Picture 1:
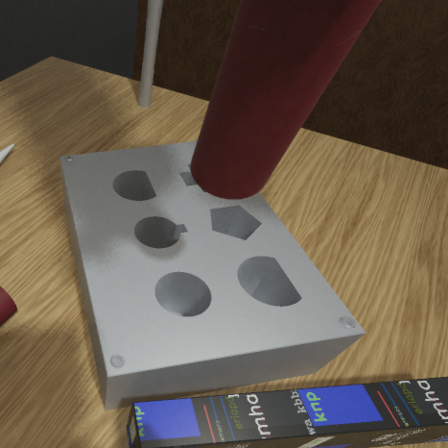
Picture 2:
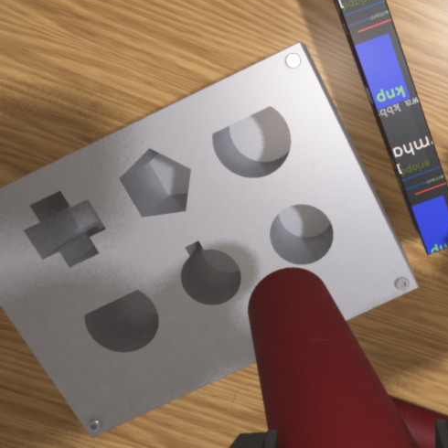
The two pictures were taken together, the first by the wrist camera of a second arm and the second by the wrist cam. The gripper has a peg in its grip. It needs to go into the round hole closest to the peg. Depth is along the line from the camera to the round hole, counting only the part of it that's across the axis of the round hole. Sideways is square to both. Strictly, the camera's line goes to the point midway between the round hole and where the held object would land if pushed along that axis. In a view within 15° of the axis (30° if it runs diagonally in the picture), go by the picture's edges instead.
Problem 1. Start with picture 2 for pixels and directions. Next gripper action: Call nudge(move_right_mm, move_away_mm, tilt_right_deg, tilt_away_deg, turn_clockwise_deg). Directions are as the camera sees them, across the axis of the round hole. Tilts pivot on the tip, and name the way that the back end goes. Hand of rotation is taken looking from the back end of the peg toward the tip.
nudge(-0.3, 0.9, -12, 5, 0)
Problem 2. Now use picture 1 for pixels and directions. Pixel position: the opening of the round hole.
(182, 293)
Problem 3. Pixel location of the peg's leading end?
(228, 169)
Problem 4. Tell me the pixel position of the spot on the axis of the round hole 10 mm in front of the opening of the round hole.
(187, 280)
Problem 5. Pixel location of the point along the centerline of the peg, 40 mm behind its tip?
(292, 30)
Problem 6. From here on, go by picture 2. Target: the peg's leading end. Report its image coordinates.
(289, 306)
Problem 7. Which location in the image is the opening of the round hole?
(301, 234)
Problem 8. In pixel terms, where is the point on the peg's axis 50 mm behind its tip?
(326, 407)
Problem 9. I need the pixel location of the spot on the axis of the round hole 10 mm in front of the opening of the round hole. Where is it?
(300, 243)
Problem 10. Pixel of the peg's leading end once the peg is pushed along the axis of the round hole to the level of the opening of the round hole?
(302, 233)
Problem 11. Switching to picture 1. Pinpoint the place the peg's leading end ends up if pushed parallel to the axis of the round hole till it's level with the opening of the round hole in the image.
(184, 294)
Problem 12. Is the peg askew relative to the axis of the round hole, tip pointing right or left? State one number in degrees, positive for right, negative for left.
-4
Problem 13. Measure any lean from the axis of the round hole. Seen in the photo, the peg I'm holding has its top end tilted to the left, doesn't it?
No
